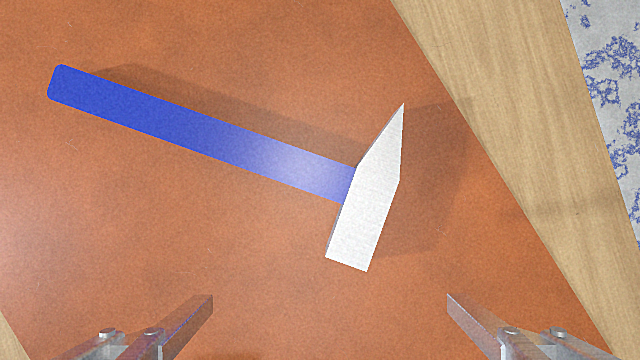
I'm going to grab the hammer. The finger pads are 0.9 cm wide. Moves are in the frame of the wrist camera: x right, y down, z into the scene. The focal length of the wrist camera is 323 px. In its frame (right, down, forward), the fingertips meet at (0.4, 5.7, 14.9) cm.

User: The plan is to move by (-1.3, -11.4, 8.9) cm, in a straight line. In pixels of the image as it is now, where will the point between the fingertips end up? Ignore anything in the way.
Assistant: (308, 102)

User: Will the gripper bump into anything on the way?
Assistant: Yes
